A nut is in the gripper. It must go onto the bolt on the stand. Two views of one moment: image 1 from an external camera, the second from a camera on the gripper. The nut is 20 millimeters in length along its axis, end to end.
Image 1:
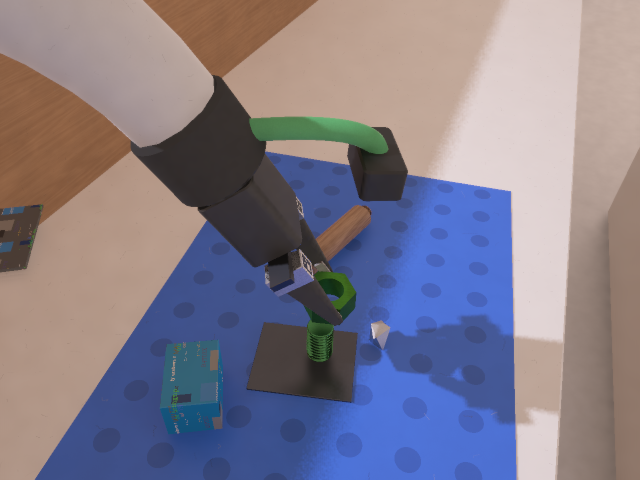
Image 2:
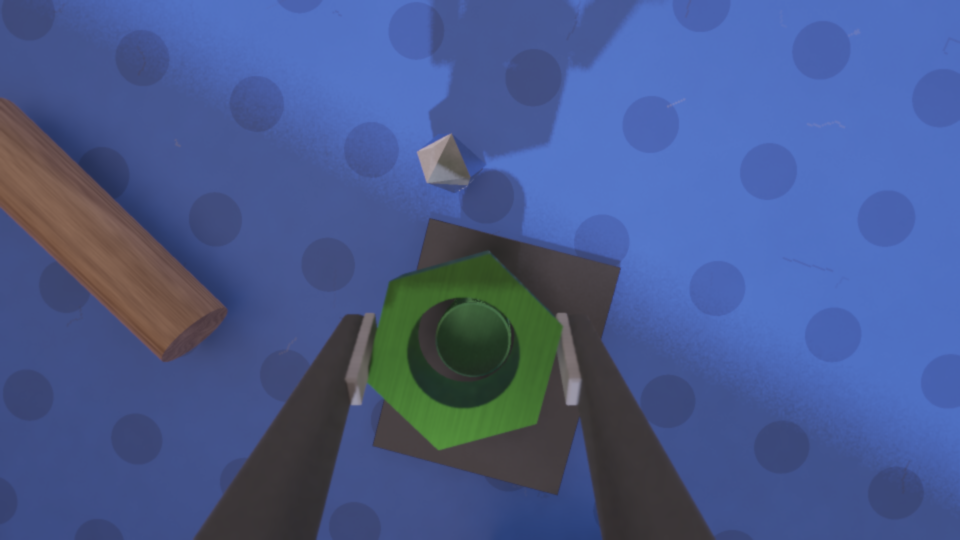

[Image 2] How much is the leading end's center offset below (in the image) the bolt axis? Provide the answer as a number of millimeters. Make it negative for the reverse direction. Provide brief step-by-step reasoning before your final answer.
Leading end at (466, 334), bolt at (472, 340)
Gap along the axis ≈ 25.2 mm
Pushed straight on, it lands at (471, 319)
Its miss has a component of 20.3 px up in the image
Scale that way ≈ 3.27 px/mm
Offset = 20.3 / 3.27 = 6.2 mm
Final answer: -6.2

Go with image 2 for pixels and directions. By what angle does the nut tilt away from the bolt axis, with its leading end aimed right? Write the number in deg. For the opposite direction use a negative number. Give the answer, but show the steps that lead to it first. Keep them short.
Leading end at (466, 334)
20 mm back along its center line: (463, 353)
If it were straight, that would be at (460, 351)
The difference has a component of 3.0 px right
At about 4.62 px/mm, that's 3.0 / 4.62 = 0.6 mm
Its rear end leans asin(0.6 / 20) = 2° that way, so its leading end points left
Final answer: -2

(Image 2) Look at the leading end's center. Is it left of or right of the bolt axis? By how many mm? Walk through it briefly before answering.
Leading end at (466, 334), bolt at (472, 340)
Gap along the axis ≈ 25.2 mm
Pushed straight on, it lands at (471, 319)
Its miss has a component of 1.1 px left
Scale that way ≈ 3.3 px/mm
Offset = 1.1 / 3.3 = 0.3 mm
Final answer: 0.3 mm left

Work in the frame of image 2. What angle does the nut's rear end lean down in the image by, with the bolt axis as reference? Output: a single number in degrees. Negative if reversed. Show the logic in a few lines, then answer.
Leading end at (466, 334)
20 mm back along its center line: (463, 353)
If it were straight, that would be at (460, 351)
The difference has a component of 1.6 px down in the image
At about 4.58 px/mm, that's 1.6 / 4.58 = 0.3 mm
Its rear end leans asin(0.3 / 20) = 1° that way, so its leading end points up in the image
Final answer: +1
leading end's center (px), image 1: (328, 305)
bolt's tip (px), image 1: (320, 325)
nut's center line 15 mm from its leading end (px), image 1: (328, 293)
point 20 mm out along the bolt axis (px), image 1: (321, 310)
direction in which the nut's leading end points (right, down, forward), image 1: [-0.01, 0.72, 0.69]
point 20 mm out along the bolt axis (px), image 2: (469, 354)
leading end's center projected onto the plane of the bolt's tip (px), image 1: (327, 325)
